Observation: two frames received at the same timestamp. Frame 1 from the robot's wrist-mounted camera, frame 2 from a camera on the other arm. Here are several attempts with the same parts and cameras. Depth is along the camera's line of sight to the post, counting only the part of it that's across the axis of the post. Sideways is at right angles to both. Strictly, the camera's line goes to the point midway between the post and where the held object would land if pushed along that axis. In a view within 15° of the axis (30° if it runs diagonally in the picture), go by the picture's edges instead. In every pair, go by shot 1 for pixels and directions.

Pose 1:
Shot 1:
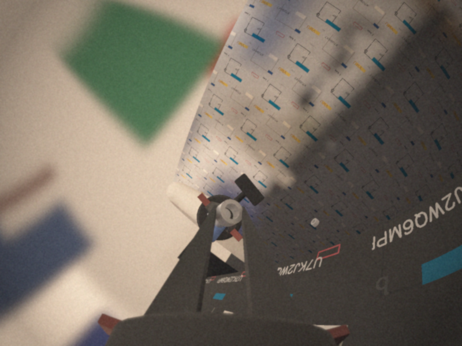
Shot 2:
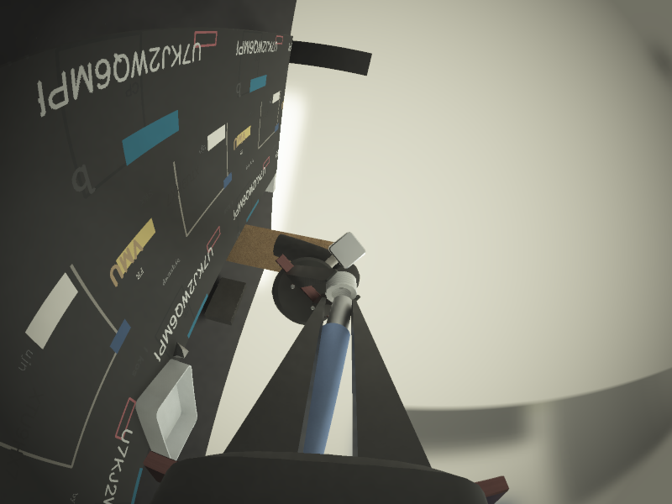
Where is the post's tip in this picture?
(223, 214)
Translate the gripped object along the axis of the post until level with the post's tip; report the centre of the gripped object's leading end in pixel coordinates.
(223, 218)
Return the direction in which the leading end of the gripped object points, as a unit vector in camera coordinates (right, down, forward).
[-0.43, 0.45, 0.78]

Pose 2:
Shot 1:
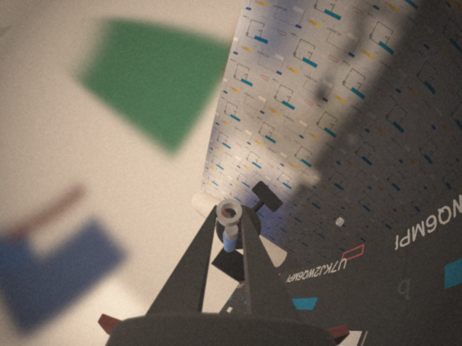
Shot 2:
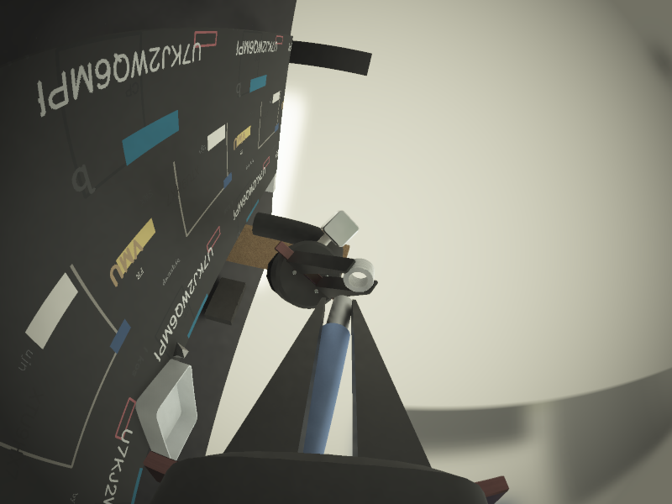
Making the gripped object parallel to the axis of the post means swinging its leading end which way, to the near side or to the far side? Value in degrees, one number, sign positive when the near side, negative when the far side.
0
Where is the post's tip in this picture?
(231, 229)
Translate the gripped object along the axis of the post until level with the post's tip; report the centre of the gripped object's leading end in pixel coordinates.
(228, 222)
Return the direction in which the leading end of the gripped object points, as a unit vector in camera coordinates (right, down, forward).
[-0.02, 0.53, 0.85]
